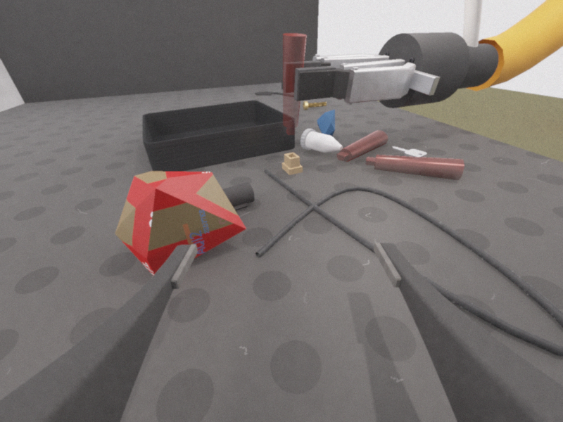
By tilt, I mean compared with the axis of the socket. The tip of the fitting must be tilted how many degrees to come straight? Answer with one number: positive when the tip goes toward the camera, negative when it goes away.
+6°
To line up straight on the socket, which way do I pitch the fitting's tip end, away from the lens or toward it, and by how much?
Toward the lens, 6°
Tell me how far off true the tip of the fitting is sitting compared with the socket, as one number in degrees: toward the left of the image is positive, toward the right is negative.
4°
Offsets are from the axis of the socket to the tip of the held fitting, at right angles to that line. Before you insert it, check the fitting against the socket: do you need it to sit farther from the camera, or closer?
Closer
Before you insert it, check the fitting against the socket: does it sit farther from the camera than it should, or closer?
Farther
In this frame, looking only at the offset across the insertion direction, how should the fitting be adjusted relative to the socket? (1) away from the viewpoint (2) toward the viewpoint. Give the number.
2
